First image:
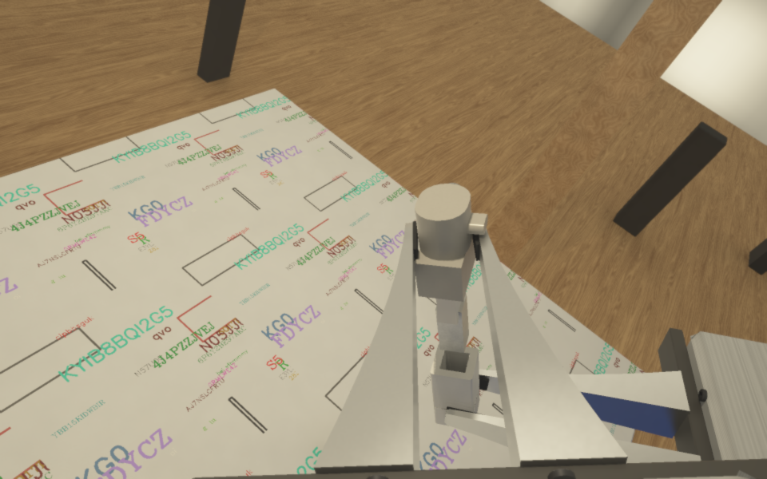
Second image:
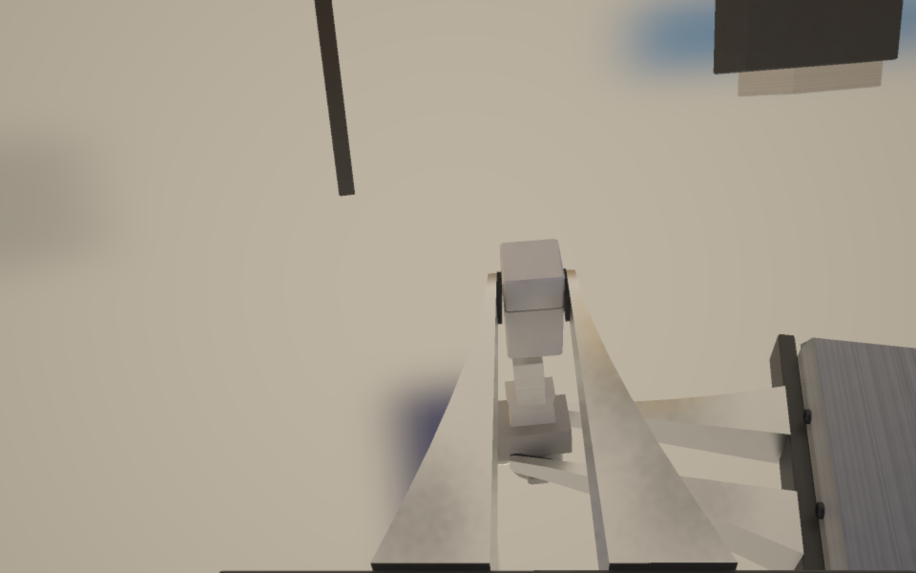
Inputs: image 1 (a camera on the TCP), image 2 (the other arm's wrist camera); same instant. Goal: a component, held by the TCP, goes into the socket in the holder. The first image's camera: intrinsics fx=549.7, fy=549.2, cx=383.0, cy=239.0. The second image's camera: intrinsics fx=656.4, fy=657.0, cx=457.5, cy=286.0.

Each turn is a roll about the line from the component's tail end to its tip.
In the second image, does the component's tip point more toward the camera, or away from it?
toward

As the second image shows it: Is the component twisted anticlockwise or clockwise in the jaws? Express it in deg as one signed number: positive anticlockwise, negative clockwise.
16
